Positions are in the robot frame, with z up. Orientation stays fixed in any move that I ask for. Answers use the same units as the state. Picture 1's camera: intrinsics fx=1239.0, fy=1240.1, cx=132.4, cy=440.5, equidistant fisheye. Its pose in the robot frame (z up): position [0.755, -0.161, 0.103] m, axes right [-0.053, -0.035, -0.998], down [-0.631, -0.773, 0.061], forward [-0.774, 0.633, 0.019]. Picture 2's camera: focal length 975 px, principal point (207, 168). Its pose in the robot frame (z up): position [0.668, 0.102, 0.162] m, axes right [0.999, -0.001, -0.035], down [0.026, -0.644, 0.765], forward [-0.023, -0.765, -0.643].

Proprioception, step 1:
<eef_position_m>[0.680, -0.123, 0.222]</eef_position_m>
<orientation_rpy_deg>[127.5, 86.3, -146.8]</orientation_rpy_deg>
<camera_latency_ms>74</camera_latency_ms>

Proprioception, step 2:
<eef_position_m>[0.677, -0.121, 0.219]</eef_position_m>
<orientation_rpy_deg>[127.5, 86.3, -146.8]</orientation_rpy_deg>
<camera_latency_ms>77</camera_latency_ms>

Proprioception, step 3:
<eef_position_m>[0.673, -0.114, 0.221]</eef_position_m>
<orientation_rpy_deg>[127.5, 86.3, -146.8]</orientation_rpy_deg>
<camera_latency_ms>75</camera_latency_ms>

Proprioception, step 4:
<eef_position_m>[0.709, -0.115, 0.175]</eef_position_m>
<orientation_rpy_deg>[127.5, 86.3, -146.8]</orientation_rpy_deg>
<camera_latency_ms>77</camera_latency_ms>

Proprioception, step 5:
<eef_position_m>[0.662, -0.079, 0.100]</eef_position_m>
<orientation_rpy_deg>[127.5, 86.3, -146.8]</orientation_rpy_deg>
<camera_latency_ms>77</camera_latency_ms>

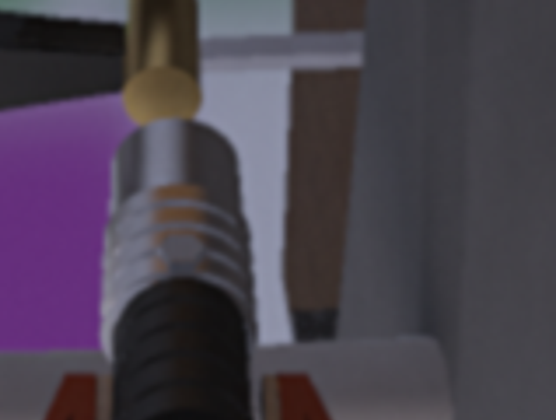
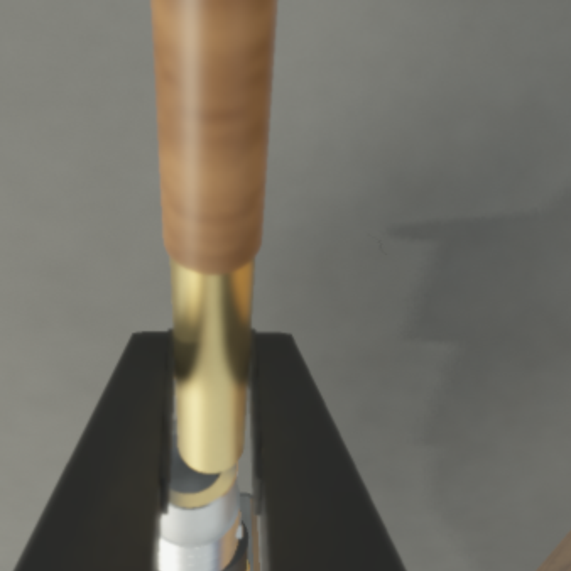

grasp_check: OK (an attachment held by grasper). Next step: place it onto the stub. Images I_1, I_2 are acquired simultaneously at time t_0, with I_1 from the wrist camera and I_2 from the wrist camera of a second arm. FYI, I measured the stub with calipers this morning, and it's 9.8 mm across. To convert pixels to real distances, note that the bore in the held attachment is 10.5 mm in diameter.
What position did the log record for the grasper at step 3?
[0.673, -0.114, 0.221]

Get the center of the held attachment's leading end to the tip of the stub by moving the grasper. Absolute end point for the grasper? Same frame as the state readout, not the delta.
[0.665, -0.069, 0.101]

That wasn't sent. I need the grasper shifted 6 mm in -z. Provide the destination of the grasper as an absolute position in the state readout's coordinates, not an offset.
[0.662, -0.079, 0.094]
